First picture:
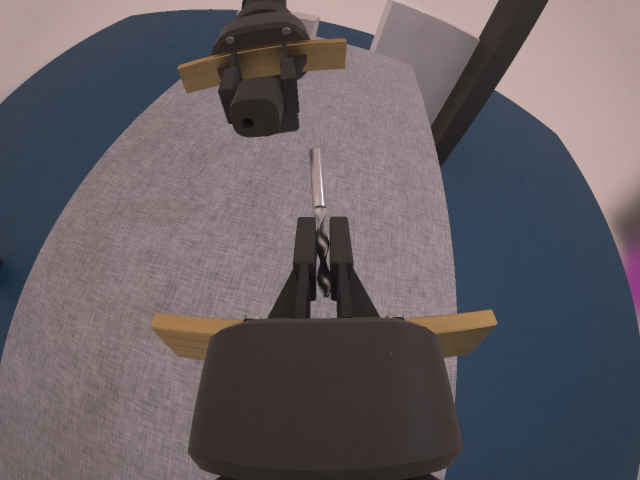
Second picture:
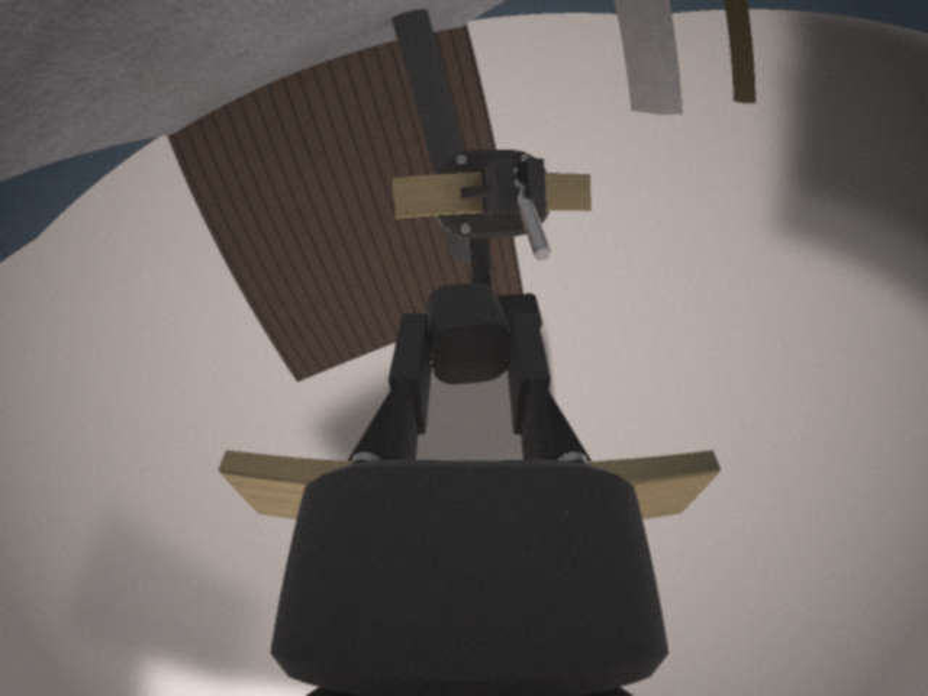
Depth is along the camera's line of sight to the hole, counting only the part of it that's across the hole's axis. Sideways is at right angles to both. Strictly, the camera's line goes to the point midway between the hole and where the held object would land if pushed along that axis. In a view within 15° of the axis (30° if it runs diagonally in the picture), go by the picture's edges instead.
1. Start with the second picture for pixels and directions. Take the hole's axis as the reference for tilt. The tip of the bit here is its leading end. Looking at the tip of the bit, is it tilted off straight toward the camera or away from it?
Away
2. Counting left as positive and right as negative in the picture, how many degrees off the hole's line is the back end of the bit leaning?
-7°
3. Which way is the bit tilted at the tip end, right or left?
Left
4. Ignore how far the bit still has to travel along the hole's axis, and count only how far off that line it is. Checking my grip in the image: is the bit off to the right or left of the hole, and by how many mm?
Right, 33.8 mm
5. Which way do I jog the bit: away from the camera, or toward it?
away
